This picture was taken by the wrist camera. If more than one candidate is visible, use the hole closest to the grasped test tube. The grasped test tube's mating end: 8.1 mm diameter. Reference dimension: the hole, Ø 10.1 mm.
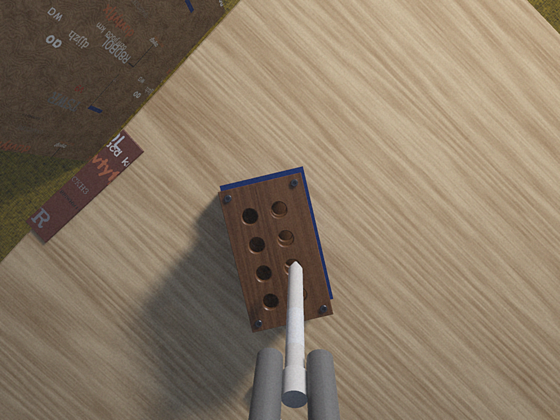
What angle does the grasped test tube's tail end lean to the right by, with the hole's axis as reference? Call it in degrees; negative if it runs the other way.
-2

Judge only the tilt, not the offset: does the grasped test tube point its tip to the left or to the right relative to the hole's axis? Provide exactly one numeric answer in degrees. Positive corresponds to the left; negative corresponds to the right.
-2

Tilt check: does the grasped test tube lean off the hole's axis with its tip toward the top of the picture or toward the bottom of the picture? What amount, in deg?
Up, 21°

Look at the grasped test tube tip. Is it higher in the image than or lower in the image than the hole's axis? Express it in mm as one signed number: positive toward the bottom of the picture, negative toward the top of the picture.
-6.4

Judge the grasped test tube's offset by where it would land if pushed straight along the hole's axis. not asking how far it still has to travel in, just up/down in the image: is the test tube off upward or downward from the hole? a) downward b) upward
b

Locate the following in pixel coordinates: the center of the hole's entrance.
(292, 267)

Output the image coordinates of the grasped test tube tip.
(295, 262)

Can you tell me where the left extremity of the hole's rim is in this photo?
(284, 267)

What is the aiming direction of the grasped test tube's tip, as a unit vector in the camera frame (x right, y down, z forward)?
[0.05, -0.43, 0.90]

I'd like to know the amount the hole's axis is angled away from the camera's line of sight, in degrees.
14°

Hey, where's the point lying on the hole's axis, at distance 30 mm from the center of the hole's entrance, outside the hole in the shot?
(293, 280)

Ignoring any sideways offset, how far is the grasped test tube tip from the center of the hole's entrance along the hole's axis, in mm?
Unclear when looking along the axis: roughly 8 to 31 mm. A look from the side would help.

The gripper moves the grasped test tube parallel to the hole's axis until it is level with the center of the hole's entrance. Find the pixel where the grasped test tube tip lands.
(294, 257)

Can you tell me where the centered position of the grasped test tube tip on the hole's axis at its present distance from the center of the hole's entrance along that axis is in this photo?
(293, 273)
